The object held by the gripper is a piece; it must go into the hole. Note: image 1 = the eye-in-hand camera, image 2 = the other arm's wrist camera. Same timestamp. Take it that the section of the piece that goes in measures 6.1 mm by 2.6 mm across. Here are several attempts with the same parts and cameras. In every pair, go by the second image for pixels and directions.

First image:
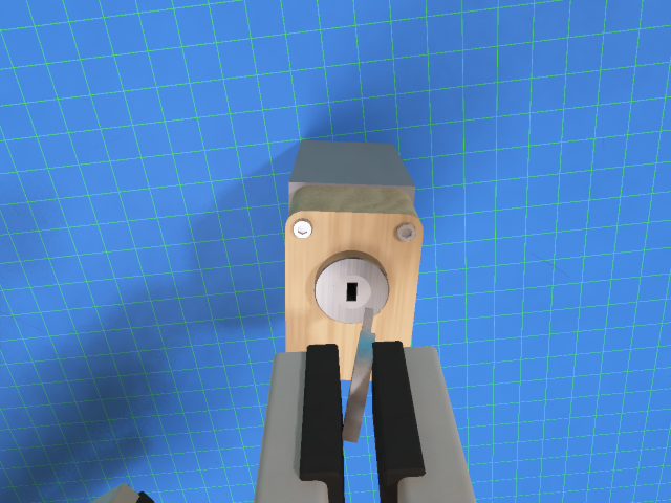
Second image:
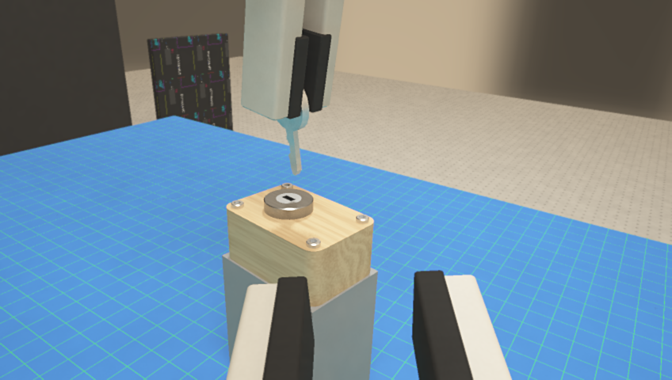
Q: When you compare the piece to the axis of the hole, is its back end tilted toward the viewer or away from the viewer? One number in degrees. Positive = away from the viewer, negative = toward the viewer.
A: -5
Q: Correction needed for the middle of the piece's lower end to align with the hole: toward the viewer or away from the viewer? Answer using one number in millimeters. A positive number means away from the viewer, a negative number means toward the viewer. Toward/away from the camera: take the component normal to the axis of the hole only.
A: -3.1
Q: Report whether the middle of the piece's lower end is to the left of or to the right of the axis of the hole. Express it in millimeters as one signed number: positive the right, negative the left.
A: 3.6
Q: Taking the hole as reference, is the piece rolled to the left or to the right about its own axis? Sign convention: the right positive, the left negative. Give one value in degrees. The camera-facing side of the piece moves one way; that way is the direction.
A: -6
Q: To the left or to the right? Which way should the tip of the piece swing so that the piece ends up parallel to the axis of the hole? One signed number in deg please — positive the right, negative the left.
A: -6
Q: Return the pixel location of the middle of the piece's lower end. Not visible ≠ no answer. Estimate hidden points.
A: (296, 173)
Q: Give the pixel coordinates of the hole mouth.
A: (288, 198)
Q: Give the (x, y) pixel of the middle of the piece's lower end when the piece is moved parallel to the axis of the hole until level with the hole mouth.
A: (296, 195)
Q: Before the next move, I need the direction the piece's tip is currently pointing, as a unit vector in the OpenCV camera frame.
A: [0.05, 0.87, 0.49]

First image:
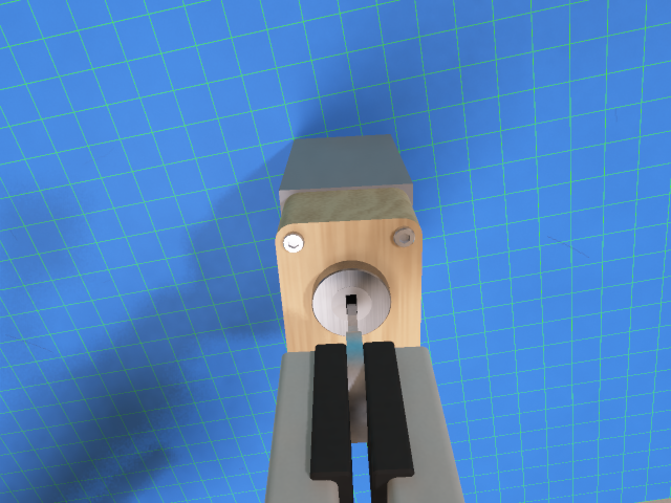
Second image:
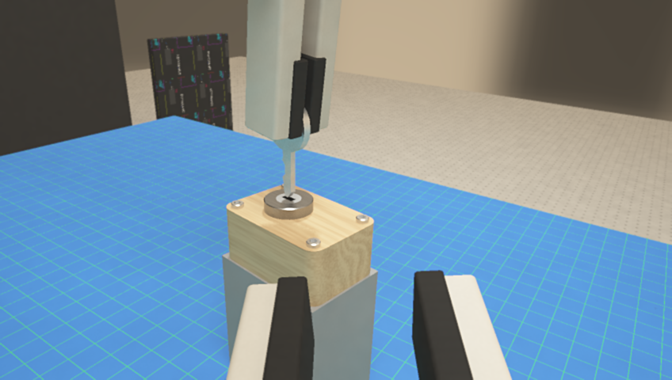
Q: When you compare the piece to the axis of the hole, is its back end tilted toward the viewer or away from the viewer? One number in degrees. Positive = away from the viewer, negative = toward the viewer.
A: 0
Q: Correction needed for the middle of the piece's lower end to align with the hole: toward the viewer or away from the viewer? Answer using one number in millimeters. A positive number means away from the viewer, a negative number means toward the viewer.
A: 0.0
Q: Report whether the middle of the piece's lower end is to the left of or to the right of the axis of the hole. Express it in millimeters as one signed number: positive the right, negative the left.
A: 0.0
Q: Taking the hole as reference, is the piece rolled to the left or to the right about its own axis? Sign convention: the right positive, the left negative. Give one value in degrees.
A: 0
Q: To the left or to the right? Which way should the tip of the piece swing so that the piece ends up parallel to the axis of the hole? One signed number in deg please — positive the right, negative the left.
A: 0
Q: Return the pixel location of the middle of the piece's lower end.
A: (288, 195)
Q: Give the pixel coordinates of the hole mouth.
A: (288, 198)
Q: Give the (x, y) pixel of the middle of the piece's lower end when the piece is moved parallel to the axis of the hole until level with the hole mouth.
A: (288, 198)
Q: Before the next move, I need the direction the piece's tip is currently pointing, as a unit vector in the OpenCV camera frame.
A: [-0.04, 0.92, 0.40]
